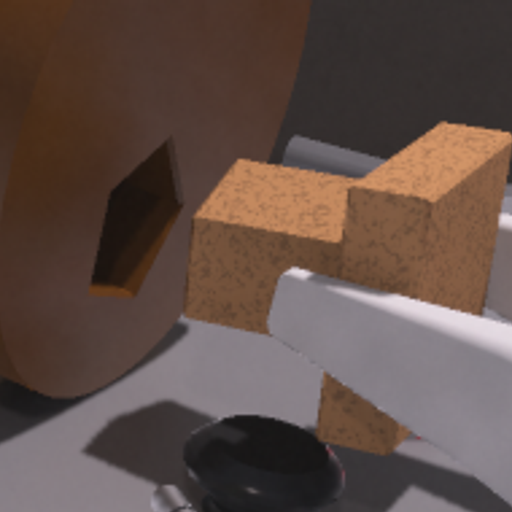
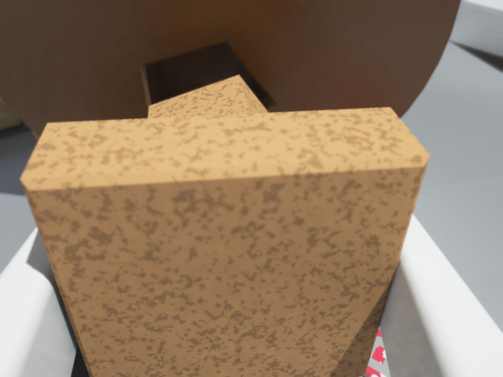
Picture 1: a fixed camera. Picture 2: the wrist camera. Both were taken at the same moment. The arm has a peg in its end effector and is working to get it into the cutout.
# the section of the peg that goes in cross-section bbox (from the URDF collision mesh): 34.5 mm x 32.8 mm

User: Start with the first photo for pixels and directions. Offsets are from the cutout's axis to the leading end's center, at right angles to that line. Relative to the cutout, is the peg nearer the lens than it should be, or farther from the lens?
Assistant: Farther
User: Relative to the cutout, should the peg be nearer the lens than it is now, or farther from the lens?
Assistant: Nearer
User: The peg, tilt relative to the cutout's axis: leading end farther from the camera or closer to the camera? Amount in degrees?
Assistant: Closer, 1 degree
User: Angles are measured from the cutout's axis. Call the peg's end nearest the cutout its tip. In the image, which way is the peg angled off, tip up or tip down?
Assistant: Tip down
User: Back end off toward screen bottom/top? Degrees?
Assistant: Toward screen top, 10°
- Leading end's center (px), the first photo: (214, 246)
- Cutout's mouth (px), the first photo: (138, 225)
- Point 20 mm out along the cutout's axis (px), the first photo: (220, 258)
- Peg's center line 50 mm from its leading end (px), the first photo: (452, 292)
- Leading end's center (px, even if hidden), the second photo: (215, 140)
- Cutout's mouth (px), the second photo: (205, 103)
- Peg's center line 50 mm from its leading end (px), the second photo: (236, 303)
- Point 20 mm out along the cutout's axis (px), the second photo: (202, 151)
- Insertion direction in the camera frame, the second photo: [-0.03, -0.71, 0.71]
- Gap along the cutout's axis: 17 mm
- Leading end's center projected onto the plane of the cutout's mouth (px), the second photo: (216, 102)
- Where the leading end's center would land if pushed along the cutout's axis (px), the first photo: (146, 219)
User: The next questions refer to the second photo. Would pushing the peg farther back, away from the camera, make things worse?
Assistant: No
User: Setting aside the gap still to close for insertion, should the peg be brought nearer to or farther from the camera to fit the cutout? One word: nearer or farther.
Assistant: farther
